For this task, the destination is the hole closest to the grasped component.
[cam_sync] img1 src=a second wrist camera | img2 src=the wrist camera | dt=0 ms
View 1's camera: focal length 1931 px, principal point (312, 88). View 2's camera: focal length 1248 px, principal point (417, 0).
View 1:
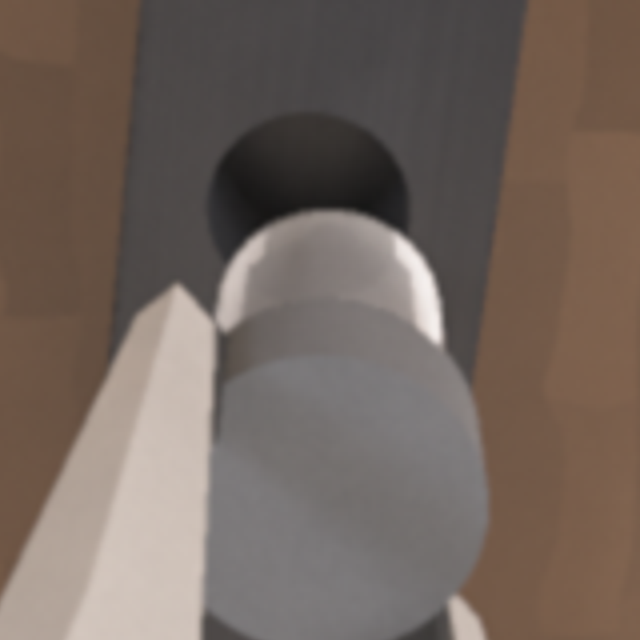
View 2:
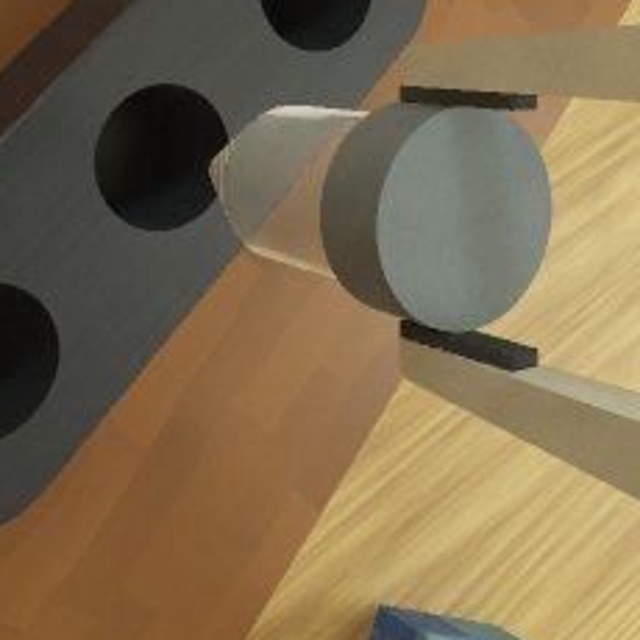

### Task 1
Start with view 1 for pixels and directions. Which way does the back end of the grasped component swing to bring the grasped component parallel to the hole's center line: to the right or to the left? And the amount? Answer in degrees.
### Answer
0 degrees
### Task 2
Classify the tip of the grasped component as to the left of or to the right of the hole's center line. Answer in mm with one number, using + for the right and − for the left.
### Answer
3
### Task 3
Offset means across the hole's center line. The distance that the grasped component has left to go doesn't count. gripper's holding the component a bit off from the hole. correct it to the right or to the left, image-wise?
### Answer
to the left
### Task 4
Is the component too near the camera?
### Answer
Yes
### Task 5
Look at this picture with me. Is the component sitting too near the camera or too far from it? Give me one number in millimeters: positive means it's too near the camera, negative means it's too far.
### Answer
+1 mm
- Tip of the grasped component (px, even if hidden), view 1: (330, 245)
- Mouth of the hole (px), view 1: (308, 210)
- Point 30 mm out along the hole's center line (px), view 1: (302, 312)
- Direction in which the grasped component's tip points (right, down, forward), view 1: [0.02, -0.27, 0.96]
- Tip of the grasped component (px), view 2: (225, 169)
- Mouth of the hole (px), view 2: (164, 157)
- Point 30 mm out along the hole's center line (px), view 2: (260, 176)
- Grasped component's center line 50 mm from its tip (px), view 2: (430, 209)
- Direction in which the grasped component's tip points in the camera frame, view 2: [-0.60, 0.01, 0.80]
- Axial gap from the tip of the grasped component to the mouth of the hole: 15 mm
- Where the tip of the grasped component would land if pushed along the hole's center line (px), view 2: (180, 160)
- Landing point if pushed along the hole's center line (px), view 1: (331, 200)
